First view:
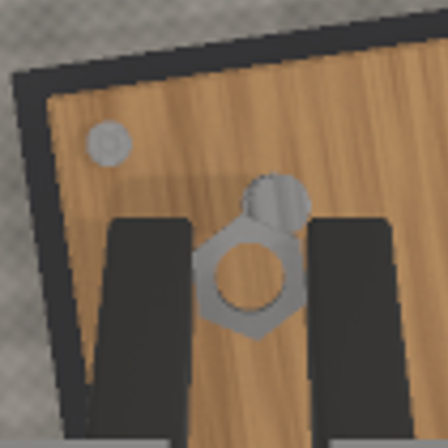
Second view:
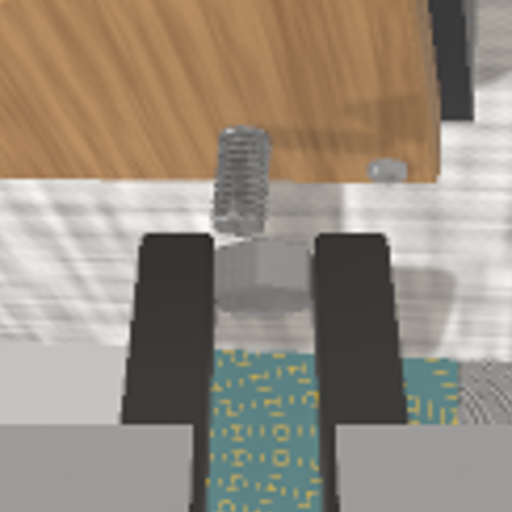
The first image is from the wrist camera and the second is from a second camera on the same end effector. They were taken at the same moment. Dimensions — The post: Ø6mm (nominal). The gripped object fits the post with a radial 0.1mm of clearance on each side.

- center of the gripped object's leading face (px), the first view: (249, 274)
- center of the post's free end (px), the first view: (280, 205)
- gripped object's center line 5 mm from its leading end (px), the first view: (249, 278)
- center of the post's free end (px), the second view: (237, 227)
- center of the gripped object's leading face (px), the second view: (264, 254)
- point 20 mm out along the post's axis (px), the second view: (221, 409)
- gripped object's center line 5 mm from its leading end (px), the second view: (264, 300)
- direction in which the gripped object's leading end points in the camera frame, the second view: [0.00, -0.91, 0.41]
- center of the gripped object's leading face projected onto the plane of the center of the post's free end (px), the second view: (268, 208)
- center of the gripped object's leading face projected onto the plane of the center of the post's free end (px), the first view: (245, 271)
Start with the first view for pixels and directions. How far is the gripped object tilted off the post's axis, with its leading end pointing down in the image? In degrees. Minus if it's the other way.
-0.2
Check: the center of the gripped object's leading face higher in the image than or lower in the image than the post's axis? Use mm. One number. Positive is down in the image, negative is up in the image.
6
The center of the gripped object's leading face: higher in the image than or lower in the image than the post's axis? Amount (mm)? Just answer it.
lower, 6 mm
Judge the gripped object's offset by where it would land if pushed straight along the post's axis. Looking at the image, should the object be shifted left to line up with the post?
No
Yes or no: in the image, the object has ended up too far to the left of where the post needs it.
Yes
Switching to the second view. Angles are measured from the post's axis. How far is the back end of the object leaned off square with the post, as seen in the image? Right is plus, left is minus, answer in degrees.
4.3°
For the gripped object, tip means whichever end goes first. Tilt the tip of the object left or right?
Right
